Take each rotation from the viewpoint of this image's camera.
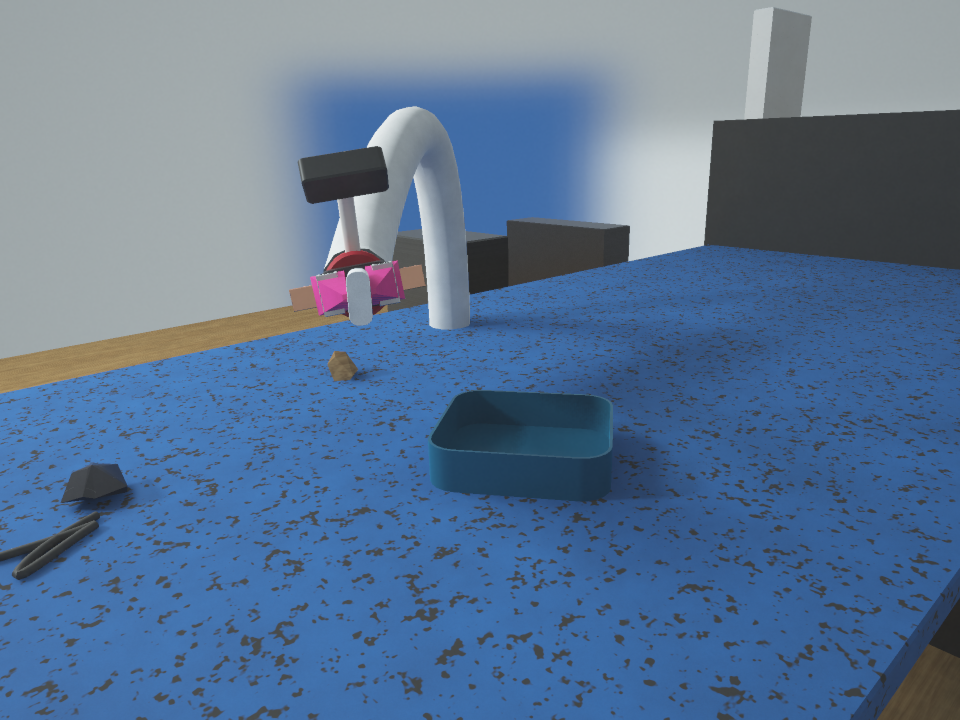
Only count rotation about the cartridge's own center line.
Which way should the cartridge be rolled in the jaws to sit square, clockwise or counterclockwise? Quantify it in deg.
Counterclockwise, 7 degrees
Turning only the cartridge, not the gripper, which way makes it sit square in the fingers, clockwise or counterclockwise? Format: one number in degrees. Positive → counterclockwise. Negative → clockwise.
7
